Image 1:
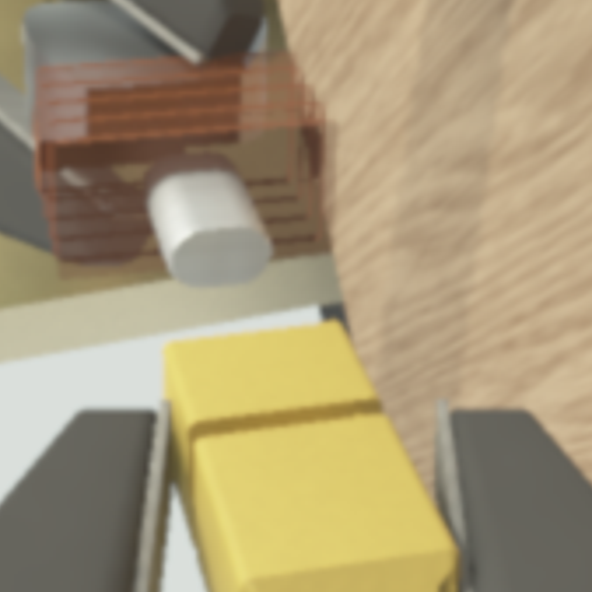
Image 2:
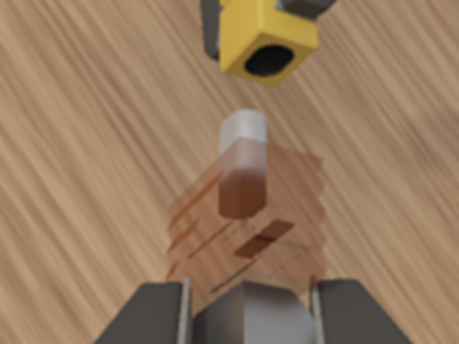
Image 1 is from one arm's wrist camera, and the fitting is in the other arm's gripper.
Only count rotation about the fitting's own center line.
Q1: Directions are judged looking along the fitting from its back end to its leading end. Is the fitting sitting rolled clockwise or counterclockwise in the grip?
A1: clockwise
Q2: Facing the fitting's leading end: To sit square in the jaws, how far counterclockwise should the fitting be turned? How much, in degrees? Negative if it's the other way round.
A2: -28
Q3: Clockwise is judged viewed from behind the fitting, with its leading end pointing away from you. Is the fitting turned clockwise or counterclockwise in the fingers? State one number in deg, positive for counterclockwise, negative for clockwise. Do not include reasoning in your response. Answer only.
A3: -28
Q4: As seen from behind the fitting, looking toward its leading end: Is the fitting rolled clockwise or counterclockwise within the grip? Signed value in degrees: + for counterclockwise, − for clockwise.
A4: -28
